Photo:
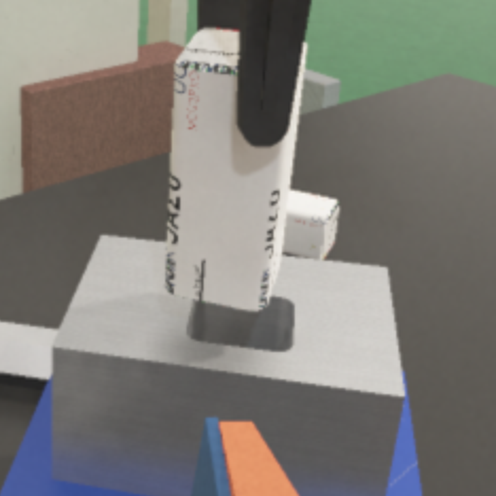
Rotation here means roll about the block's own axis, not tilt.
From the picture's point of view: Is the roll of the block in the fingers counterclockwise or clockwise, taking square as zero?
clockwise

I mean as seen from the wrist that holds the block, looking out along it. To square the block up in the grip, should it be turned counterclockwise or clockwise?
counterclockwise

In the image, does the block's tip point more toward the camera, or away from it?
away
